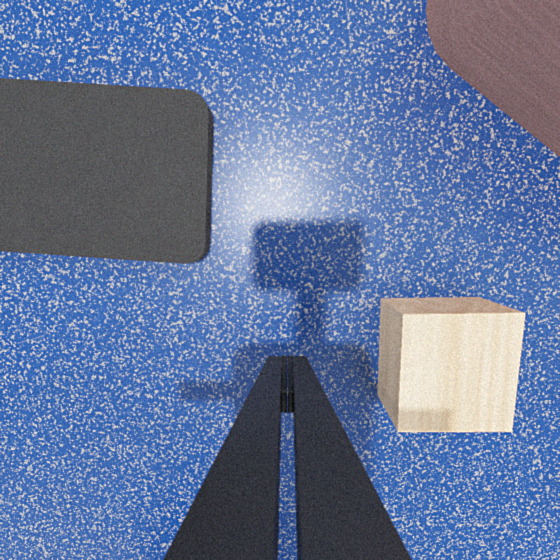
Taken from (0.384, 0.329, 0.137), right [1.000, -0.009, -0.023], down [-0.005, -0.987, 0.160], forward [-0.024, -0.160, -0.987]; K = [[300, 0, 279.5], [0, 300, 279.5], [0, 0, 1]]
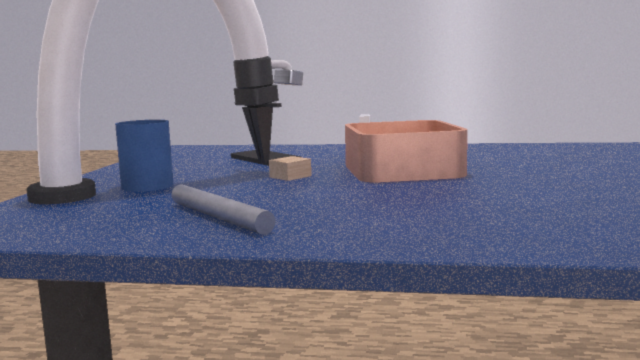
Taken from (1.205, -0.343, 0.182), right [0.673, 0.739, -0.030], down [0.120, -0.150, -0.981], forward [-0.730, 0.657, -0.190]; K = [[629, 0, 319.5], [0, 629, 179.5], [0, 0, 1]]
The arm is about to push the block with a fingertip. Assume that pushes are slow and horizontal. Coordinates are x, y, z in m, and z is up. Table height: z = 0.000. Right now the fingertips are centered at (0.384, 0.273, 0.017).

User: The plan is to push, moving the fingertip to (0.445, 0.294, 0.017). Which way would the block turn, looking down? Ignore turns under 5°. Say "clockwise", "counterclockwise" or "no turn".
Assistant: clockwise

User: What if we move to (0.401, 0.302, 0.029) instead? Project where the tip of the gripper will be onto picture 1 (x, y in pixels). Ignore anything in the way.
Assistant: (333, 306)
